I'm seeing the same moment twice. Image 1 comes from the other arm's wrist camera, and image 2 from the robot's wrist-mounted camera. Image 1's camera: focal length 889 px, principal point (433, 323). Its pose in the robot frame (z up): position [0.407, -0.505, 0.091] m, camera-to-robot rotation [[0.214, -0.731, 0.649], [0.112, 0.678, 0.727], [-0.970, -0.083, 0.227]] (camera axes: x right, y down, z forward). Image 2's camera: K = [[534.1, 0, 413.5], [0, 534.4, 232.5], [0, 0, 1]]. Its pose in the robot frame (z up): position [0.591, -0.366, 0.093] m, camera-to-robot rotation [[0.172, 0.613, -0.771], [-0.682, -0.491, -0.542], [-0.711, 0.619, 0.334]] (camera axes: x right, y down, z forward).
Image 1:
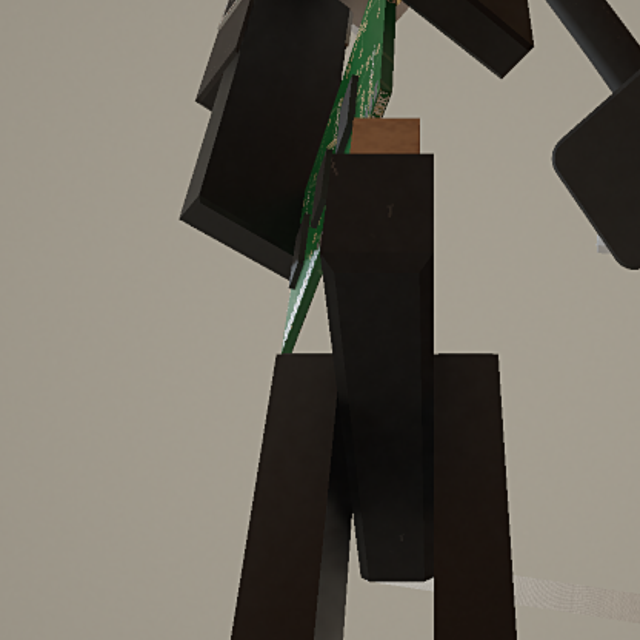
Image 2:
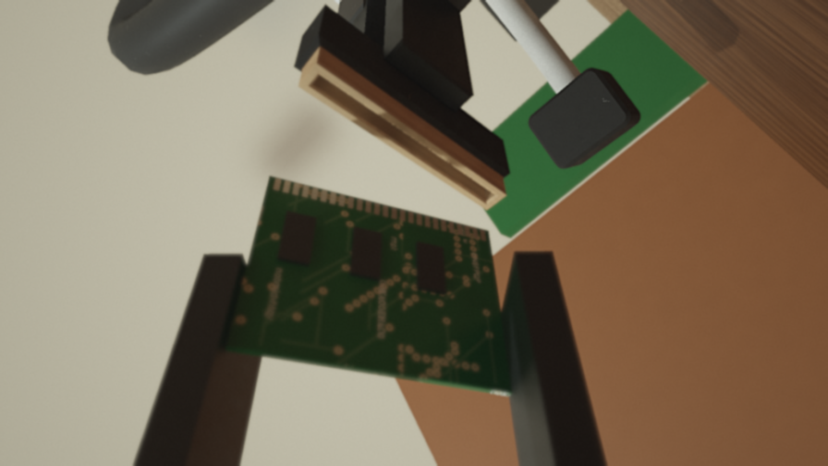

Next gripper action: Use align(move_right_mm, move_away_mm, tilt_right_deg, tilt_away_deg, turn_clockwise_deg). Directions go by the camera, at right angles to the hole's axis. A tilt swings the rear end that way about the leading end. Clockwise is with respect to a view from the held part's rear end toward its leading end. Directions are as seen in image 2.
align(6.3, -7.4, 0, 0, 20)
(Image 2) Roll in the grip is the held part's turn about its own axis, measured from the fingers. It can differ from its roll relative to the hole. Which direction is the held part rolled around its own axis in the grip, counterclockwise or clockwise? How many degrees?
Clockwise, 20°
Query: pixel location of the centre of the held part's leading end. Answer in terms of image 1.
(328, 242)
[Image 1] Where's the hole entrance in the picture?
(395, 305)
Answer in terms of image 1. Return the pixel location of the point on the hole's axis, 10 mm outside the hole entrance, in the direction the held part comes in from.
(397, 253)
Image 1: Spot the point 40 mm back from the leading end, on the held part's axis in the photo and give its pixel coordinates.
(346, 84)
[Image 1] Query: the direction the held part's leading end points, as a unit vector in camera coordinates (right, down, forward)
[0.00, 0.73, -0.68]
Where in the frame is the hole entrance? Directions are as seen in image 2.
(412, 146)
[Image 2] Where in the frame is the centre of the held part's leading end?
(384, 206)
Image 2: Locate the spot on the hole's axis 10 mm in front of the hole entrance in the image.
(412, 174)
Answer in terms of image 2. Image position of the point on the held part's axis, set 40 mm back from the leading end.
(379, 366)
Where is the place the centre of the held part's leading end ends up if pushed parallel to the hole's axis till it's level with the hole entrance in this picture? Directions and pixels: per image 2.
(385, 170)
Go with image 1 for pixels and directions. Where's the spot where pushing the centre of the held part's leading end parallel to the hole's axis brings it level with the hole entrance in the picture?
(320, 307)
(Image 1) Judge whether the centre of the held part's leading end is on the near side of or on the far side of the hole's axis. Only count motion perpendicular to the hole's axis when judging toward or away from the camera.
Far side
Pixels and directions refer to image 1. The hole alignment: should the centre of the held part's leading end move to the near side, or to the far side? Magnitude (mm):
Near side, 1.4 mm
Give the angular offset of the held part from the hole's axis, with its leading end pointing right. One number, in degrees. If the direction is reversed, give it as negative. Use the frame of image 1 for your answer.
0
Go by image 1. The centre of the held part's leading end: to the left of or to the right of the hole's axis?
Left
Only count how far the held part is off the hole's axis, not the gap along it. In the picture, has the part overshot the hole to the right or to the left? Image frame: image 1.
It has overshot to the left.
